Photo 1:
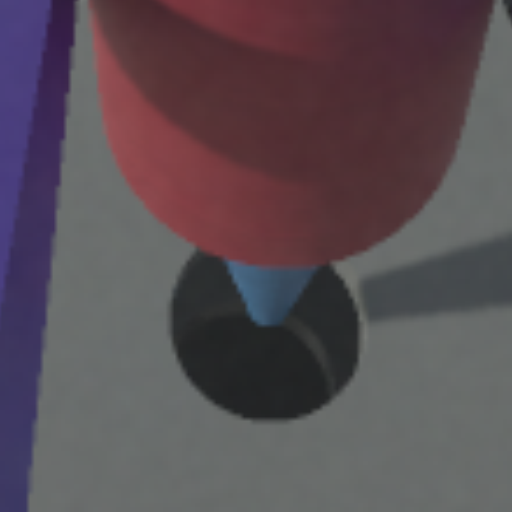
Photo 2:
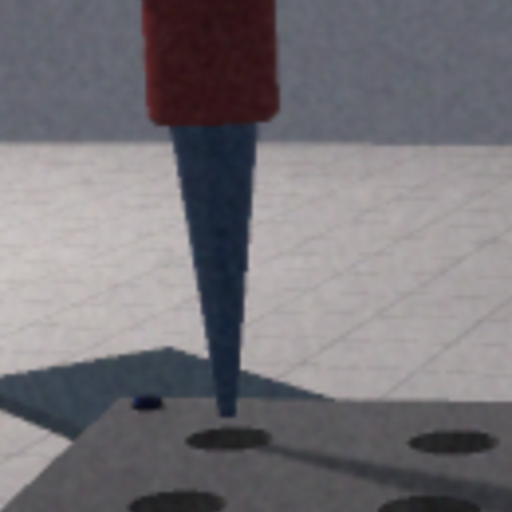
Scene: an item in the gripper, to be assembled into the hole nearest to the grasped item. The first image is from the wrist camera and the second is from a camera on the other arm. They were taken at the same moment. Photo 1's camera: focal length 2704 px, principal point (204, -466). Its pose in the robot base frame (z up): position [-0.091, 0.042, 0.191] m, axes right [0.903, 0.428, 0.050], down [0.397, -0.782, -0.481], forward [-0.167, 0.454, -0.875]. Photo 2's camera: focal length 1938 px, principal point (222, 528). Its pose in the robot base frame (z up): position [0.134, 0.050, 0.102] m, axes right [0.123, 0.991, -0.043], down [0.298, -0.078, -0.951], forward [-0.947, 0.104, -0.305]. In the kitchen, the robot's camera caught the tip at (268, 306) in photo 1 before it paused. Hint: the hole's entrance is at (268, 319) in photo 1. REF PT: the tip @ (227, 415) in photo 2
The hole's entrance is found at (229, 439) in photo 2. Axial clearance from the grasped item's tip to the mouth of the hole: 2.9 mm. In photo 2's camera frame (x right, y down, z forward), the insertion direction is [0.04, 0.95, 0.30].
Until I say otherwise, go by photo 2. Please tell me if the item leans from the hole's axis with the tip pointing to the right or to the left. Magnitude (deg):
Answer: right, 0.2°
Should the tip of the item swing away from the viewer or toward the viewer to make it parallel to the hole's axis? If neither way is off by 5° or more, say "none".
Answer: none
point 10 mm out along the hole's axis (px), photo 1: (282, 275)
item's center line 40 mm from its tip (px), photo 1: (284, 56)
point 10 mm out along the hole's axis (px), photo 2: (226, 359)
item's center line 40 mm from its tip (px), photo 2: (211, 82)
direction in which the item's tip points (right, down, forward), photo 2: [0.05, 0.97, 0.25]
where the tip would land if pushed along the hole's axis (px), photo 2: (228, 438)
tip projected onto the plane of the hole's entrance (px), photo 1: (264, 319)
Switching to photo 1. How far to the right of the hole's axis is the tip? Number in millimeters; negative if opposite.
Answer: 0
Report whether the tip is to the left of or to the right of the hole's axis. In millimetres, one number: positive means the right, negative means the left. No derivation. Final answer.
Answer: 0
